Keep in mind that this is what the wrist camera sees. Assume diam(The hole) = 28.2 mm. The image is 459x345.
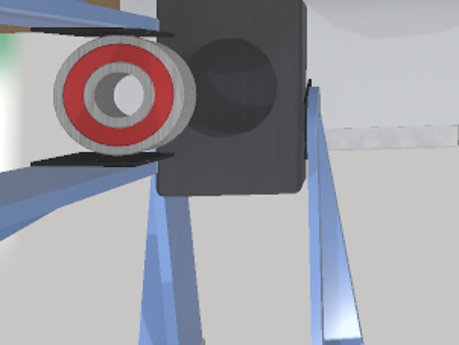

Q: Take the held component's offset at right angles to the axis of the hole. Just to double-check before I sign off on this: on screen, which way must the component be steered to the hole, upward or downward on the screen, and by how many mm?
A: Upward, 2 mm
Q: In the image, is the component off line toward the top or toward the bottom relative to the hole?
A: Toward the bottom
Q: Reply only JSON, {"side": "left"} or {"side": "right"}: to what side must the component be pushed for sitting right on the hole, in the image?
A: {"side": "right"}
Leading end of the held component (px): (136, 95)
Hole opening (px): (224, 86)
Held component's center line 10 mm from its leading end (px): (122, 94)
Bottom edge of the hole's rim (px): (224, 137)
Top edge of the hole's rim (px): (223, 35)
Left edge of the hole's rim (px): (169, 87)
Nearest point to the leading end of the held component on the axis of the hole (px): (210, 88)
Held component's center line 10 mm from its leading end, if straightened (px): (122, 96)
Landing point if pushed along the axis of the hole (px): (157, 93)
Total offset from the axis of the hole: 17 mm
